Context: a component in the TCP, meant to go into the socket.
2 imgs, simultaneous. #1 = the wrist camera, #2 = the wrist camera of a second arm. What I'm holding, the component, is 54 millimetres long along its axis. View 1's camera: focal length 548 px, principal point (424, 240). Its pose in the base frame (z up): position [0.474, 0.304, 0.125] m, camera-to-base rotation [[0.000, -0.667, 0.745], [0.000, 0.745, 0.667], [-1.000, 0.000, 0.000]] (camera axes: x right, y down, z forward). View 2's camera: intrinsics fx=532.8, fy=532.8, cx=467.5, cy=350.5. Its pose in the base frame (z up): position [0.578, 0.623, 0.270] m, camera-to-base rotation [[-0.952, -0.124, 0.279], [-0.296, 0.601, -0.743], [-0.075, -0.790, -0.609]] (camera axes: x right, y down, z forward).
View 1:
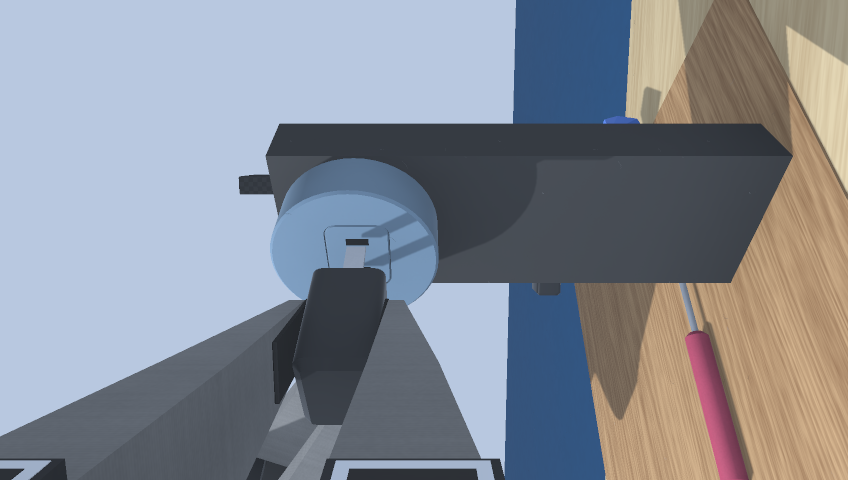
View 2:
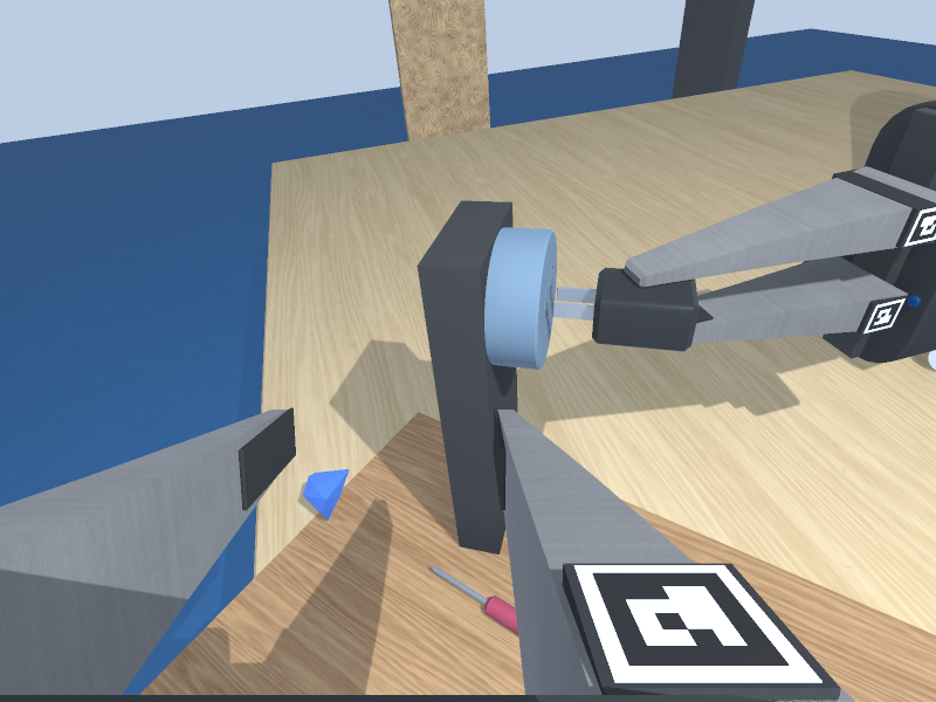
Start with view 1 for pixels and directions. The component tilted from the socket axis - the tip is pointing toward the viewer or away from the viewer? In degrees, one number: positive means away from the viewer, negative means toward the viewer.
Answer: 0
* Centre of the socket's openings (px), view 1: (358, 256)
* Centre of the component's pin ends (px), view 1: (357, 261)
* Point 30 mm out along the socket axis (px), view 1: (349, 322)
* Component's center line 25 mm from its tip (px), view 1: (350, 316)
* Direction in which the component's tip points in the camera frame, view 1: [0.00, -0.64, 0.77]
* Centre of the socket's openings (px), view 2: (548, 301)
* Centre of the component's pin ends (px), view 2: (555, 301)
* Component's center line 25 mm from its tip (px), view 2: (616, 306)
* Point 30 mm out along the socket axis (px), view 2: (622, 306)
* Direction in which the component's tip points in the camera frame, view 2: [-0.96, -0.10, 0.25]
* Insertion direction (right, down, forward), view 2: [-0.96, -0.10, 0.25]
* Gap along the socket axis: 0.0026 m
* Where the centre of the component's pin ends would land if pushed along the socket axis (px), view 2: (548, 301)
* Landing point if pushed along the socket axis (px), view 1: (358, 256)
